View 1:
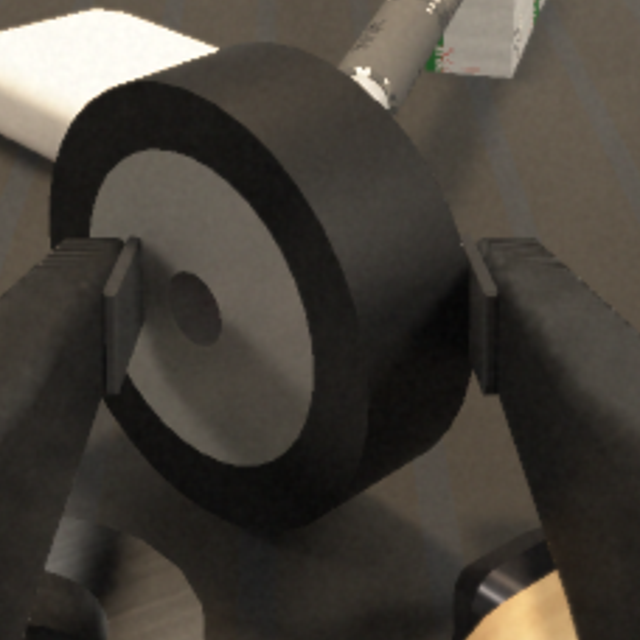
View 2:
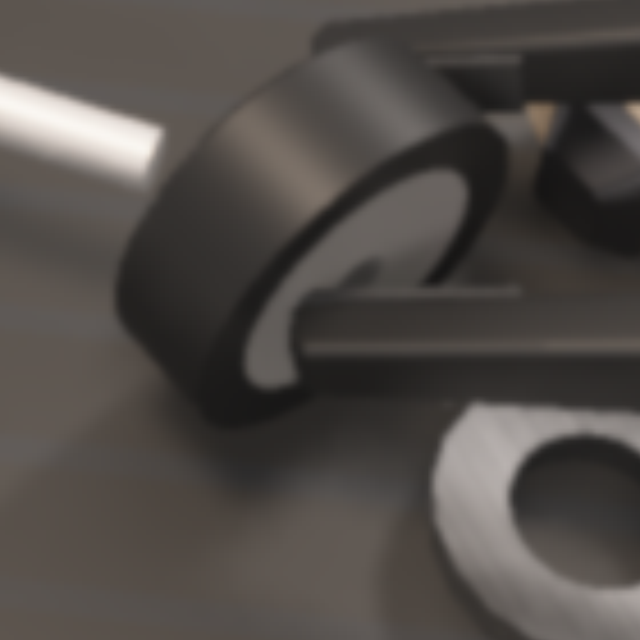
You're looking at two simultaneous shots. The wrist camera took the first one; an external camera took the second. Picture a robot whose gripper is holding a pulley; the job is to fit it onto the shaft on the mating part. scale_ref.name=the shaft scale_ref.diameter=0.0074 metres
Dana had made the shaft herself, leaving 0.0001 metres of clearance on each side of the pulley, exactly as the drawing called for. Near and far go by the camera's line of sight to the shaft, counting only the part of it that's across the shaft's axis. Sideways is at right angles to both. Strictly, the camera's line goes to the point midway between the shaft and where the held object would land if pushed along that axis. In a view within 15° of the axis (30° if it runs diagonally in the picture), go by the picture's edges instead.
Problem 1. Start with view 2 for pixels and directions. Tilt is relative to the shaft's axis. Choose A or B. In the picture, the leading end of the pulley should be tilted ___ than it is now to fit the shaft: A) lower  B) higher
A

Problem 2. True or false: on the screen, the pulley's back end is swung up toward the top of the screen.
False

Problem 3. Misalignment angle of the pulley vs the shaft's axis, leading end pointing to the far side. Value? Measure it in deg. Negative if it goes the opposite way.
18

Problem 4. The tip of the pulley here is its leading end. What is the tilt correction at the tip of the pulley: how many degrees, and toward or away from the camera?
18° toward the camera

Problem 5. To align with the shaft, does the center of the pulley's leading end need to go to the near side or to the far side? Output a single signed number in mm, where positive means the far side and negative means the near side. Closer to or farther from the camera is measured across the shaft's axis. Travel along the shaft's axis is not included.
-3.8
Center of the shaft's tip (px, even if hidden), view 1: [307, 183]
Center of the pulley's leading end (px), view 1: [307, 255]
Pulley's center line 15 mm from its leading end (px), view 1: [196, 308]
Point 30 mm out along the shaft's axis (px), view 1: [226, 308]
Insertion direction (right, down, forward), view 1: [0.25, -0.32, 0.91]
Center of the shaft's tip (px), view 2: [153, 161]
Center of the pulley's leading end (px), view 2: [267, 188]
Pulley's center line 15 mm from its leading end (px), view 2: [356, 279]
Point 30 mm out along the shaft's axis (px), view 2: [410, 246]
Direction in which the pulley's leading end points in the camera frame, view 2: [-0.60, -0.62, 0.50]
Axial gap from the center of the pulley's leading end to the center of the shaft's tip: 12.7 mm
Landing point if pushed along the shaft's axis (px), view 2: [162, 154]
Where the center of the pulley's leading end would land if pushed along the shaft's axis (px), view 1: [336, 206]

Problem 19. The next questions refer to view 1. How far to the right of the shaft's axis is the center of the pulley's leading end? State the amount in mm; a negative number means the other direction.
3.9

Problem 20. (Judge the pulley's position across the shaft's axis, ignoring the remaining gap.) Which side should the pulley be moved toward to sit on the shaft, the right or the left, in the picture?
left
